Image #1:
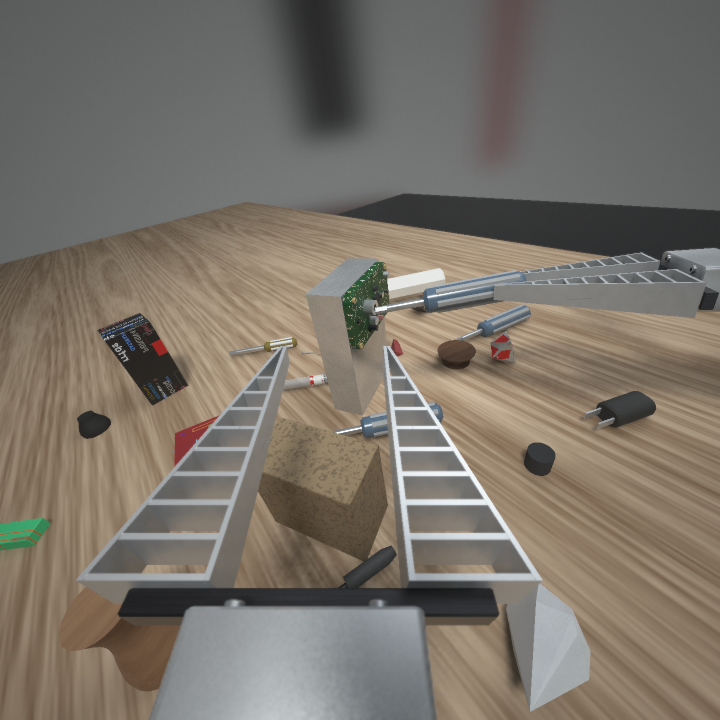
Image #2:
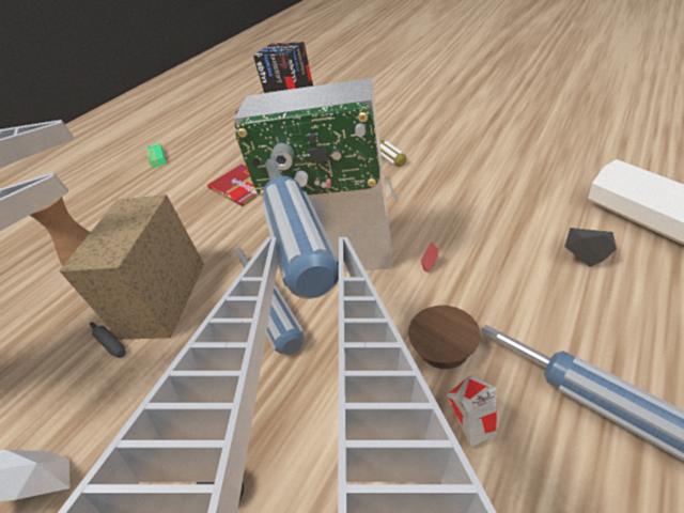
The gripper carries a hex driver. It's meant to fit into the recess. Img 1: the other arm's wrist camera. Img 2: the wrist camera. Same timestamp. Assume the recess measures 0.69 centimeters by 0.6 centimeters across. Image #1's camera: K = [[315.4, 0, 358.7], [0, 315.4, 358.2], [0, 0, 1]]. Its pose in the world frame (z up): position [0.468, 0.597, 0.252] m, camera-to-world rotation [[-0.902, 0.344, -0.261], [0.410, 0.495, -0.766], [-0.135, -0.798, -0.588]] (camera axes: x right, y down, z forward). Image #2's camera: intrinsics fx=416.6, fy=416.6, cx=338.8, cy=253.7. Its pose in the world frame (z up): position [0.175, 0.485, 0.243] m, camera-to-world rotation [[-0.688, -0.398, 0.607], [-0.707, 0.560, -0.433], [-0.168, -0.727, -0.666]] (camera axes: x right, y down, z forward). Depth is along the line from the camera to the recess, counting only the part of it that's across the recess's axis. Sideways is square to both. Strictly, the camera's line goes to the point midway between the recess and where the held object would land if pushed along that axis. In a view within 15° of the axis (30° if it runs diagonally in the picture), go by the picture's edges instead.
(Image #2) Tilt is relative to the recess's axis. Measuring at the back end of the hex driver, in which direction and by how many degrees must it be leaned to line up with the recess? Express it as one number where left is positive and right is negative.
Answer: +15°
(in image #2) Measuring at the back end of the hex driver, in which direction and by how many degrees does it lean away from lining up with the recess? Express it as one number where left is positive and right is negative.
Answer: -15°
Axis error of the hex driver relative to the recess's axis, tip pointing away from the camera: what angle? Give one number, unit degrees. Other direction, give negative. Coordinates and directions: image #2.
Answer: 16
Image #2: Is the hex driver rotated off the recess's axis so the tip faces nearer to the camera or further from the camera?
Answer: further
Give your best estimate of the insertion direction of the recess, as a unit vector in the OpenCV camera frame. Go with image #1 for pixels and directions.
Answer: [-0.91, -0.14, 0.40]
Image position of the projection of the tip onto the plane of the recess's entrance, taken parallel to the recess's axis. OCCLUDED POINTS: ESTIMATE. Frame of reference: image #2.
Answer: [271, 161]
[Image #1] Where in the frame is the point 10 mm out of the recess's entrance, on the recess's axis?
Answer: [386, 308]
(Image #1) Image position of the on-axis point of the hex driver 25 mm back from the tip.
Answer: [404, 305]
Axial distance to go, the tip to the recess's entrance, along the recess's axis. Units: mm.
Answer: 2.5 mm
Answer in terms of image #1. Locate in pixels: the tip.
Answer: [375, 310]
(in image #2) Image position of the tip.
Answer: [270, 163]
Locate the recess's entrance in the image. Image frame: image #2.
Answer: [280, 160]
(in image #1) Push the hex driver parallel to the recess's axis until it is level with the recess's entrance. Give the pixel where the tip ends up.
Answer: [372, 310]
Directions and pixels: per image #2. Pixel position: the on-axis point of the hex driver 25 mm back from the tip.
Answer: [277, 180]
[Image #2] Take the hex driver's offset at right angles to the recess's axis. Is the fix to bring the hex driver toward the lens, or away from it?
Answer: Toward the lens, 2.8 mm.
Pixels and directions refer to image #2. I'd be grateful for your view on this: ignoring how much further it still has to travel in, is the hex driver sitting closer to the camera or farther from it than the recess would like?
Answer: farther
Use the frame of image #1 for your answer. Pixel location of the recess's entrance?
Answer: [375, 307]
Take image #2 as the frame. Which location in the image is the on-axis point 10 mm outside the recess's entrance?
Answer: [277, 169]
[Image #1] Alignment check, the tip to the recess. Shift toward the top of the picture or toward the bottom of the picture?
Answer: up
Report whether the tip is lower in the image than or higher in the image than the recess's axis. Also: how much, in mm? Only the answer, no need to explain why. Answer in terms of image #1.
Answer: 2.6 mm lower
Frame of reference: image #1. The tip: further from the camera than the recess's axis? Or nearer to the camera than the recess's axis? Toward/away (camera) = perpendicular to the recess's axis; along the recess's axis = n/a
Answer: nearer
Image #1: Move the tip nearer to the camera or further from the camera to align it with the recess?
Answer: further
